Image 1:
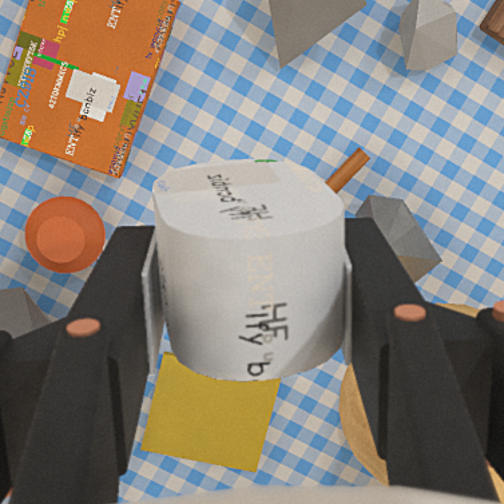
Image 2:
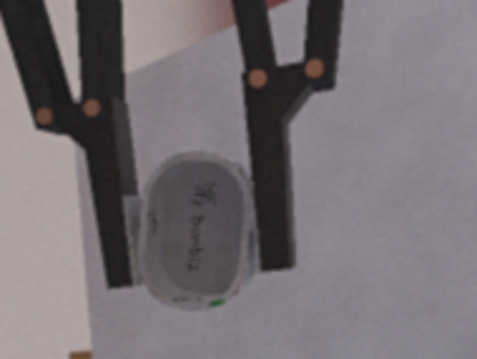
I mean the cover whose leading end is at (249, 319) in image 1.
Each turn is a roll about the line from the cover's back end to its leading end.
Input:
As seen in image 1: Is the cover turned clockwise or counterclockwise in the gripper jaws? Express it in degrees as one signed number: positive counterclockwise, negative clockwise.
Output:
11
